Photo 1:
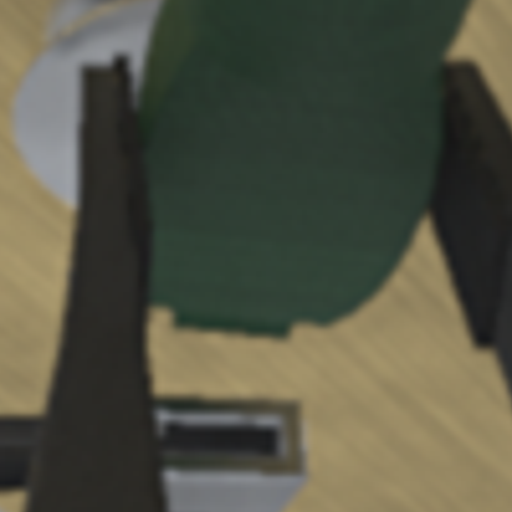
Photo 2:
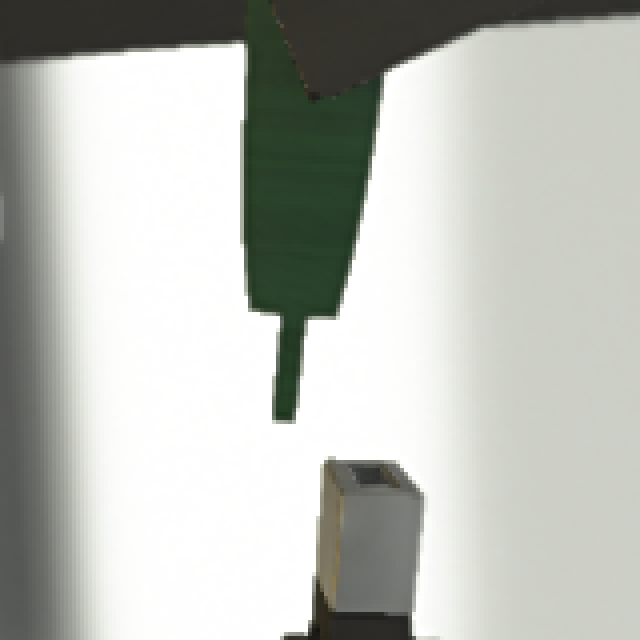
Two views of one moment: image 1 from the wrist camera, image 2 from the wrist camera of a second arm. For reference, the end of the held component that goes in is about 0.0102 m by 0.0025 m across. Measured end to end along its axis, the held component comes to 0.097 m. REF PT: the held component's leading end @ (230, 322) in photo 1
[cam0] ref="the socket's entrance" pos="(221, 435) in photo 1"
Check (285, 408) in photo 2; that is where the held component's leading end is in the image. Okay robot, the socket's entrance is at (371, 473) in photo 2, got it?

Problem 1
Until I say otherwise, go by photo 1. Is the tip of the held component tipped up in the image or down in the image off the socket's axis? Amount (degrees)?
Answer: 1 degree up
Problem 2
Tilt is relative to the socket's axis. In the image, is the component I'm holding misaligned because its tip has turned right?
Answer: Yes
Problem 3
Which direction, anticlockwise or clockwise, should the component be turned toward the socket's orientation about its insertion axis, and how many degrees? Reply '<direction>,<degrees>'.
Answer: anticlockwise,7
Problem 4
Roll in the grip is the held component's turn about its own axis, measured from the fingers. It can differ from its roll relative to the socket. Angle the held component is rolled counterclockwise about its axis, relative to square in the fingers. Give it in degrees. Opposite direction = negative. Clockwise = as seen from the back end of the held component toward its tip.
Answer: -7
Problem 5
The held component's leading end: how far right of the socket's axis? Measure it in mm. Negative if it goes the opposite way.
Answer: -0.1
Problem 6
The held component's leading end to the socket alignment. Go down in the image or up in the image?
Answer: Down
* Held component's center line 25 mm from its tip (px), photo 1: (265, 193)
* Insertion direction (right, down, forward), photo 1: [-0.15, 0.53, 0.83]
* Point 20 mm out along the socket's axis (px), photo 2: (391, 246)
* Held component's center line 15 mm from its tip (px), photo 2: (301, 238)
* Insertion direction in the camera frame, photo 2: [-0.04, 0.95, 0.31]
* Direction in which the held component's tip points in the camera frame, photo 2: [-0.06, 0.90, 0.43]
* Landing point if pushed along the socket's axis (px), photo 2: (281, 469)
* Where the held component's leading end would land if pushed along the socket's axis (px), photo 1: (215, 346)
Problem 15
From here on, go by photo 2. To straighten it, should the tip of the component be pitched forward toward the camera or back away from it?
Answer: The tip should be pitched forward toward the camera.
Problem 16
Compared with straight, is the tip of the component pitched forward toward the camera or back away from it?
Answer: The tip is pitched back away from the camera.
